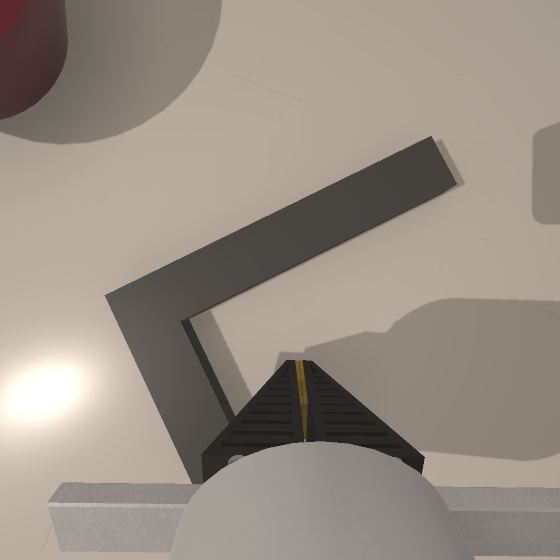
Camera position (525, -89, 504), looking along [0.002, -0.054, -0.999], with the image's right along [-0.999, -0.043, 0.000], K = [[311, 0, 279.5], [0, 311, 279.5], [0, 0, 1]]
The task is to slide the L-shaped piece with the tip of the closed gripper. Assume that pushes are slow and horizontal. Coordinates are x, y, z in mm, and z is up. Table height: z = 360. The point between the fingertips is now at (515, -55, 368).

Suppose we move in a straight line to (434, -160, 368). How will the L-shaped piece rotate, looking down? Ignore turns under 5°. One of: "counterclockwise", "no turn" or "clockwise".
no turn

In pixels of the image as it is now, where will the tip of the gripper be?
(489, 147)
